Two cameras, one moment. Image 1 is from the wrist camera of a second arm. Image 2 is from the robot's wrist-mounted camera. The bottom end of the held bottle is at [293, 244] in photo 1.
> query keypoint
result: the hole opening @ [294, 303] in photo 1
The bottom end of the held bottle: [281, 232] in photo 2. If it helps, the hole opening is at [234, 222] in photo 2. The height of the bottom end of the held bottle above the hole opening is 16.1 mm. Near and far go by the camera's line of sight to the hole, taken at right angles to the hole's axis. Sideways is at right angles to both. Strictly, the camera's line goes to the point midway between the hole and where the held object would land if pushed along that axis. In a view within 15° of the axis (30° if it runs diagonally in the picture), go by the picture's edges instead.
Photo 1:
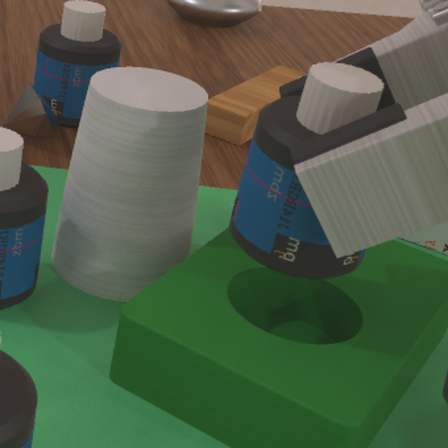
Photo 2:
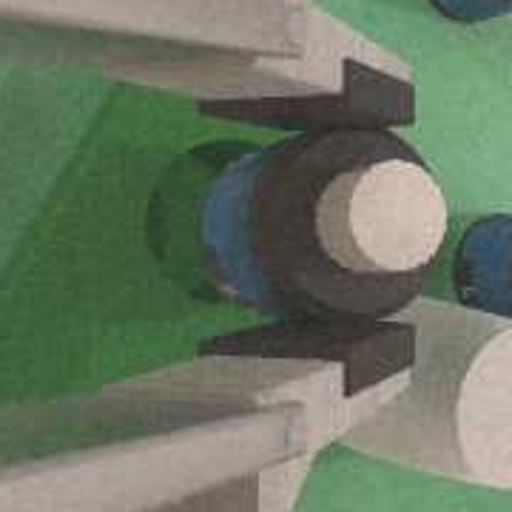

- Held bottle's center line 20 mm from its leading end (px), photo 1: [314, 178]
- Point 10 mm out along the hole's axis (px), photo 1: [303, 271]
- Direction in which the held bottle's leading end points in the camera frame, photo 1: [-0.12, 0.85, 0.52]
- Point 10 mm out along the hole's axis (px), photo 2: [251, 221]
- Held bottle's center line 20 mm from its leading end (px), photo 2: [324, 226]
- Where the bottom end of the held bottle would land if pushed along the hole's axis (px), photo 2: [251, 233]
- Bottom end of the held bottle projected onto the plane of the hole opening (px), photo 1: [279, 296]
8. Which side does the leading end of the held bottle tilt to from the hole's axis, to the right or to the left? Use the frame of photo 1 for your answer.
Left
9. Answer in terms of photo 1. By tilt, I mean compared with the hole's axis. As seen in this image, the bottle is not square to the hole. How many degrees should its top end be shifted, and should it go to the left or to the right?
2 degrees, to the left
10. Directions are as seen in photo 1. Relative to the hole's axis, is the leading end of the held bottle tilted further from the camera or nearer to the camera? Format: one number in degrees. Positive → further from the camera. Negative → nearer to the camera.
3
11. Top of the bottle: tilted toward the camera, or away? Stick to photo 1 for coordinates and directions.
Toward
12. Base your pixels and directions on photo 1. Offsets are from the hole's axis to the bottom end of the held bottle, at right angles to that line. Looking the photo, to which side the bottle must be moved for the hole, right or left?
Right
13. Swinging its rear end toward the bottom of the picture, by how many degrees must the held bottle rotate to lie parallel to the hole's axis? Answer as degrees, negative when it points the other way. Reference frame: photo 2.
3
